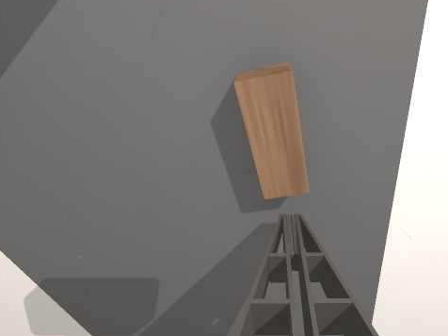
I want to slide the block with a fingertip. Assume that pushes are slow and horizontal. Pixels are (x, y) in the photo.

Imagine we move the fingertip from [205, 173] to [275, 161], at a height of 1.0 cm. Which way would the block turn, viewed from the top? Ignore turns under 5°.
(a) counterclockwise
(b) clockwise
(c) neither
a
